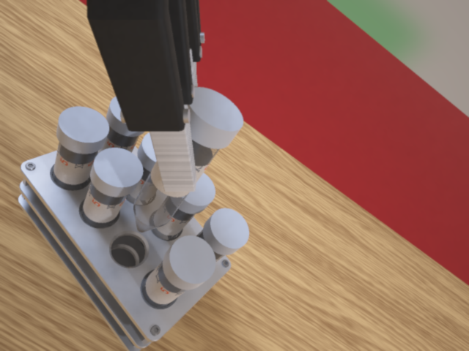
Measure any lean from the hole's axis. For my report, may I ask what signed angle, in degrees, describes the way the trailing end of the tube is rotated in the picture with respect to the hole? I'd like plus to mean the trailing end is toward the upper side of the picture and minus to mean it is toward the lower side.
+7.0°
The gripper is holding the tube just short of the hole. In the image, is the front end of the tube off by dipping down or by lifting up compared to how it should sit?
down
